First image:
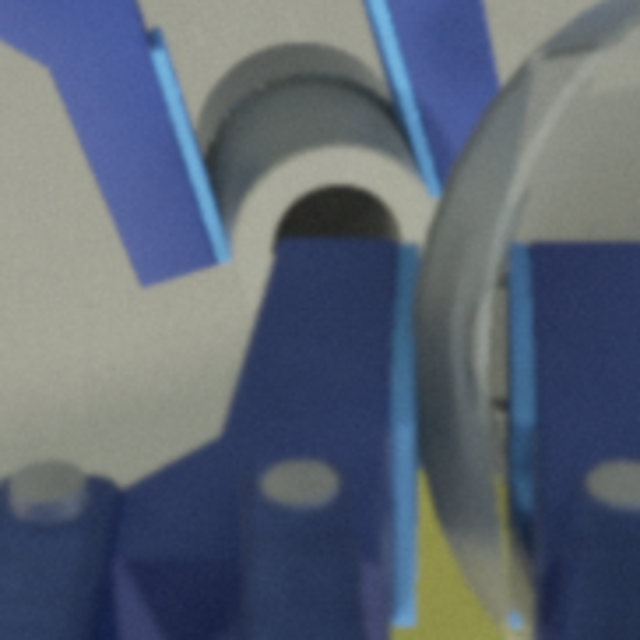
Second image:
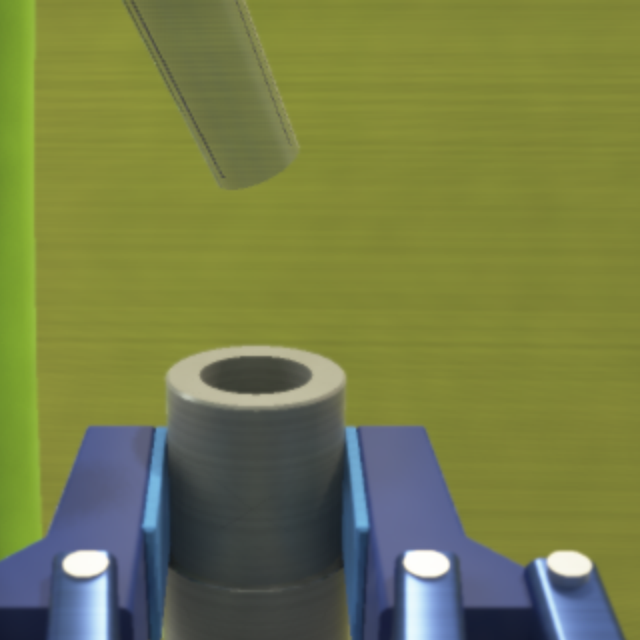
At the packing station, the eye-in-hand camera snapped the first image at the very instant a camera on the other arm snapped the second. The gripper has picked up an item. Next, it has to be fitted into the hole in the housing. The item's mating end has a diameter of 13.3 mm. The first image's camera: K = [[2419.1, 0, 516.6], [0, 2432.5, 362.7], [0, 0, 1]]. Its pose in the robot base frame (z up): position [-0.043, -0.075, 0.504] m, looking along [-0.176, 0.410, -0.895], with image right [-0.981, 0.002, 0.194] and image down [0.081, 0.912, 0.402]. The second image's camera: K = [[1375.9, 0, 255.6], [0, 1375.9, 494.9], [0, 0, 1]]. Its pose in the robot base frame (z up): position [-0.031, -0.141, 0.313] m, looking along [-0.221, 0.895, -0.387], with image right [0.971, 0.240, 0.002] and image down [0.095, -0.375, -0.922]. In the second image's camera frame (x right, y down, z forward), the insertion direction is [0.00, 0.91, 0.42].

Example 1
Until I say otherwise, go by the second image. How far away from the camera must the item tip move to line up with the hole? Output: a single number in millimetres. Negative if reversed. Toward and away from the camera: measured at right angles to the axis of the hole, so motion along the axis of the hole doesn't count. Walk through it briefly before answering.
The second image: tip at (257, 164), hole at (255, 374)
The first image: tip at (367, 336), hole at (337, 247)
Let g be the gap along the axis, d the offset away from the second image's camera, and s the offset to the right in the second image
s ≈ 0.2 mm
In the second image it looks 24.9 mm out along the axis: 0.94 g + 0.34 d = 24.9
In the first image it looks 9.3 mm out along the axis: 0.34 g + 0.94 d - 0.05 s = 9.3
Solving: g = 26.4 mm, d = 0.4 mm
Answer: -0.4
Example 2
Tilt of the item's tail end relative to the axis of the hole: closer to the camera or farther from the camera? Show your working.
If it were straight, the item would be seen about 79° from end-on
It's seen about 67° from end-on
Its tail end leans 79 - 67 = 12° closer to the camera, so its tip points farther from the camera
Answer: Closer
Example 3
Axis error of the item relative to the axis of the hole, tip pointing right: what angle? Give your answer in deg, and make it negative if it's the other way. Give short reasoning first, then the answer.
Tip at (257, 164)
10 mm back along its center line: (224, 89)
If it were straight, that would be at (257, 77)
The difference has a component of 33.1 px left
At about 8.66 px/mm, that's 33.1 / 8.66 = 3.8 mm
Its tail end leans asin(3.8 / 10) = 22° that way, so its tip points right
Answer: 22
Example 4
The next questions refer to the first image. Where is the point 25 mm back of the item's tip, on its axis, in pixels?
(486, 342)
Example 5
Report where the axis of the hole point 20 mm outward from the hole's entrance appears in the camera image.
(361, 311)
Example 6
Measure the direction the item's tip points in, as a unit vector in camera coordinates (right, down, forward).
[-0.48, -0.03, 0.88]
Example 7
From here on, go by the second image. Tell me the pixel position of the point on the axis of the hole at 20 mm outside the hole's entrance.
(255, 218)
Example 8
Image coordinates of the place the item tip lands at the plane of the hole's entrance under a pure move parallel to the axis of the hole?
(257, 373)
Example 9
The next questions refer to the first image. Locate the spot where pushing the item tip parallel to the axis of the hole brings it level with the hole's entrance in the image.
(335, 249)
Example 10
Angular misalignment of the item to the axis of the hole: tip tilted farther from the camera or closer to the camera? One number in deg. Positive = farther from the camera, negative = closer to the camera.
12
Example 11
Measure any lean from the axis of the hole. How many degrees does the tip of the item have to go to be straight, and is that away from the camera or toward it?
12°, toward the camera
